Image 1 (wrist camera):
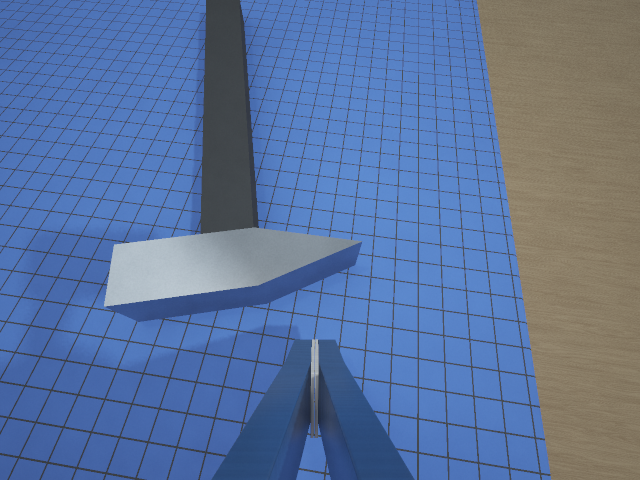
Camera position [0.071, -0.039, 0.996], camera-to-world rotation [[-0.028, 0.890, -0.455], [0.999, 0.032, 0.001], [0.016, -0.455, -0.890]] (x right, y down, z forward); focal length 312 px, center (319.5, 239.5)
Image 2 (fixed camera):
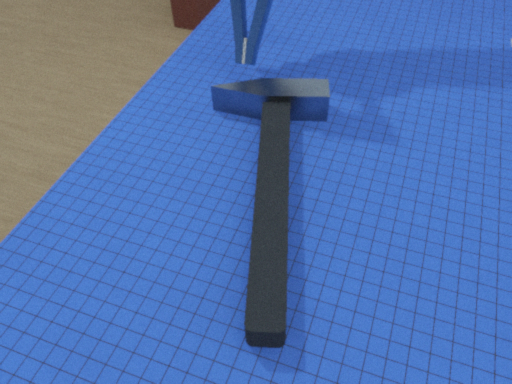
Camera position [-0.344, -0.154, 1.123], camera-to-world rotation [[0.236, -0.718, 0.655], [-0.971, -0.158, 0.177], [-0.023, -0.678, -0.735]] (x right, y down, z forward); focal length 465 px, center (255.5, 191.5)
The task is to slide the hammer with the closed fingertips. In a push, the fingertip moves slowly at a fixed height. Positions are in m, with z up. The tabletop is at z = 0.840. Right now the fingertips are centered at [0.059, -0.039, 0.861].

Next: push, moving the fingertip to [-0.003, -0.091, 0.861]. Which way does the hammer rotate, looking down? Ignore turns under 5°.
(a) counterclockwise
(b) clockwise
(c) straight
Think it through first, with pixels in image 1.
The push goes from [314, 366] to [213, 227].
In image 1, it goes mostly up.
The center of mass is at [224, 244]. Projected to the push's height, it's at [220, 237].
The push's line passes through the center of mass.
Pushing up, through the center of mass, slides it with almost no turn.
Answer: c

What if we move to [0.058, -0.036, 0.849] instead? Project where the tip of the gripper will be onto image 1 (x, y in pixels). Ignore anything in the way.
[320, 368]
